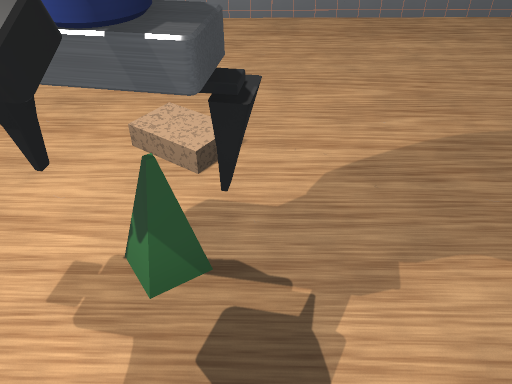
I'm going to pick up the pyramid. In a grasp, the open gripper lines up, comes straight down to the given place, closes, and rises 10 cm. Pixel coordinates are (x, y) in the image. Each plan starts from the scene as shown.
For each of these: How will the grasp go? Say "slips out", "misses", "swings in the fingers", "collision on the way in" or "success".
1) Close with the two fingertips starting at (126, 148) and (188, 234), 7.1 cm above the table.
success
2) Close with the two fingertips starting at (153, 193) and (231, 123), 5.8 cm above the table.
collision on the way in
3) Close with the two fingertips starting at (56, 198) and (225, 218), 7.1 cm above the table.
misses
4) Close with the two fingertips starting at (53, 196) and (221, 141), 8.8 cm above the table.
success
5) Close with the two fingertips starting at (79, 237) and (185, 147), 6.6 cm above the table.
slips out
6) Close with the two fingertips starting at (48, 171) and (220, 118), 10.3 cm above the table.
misses
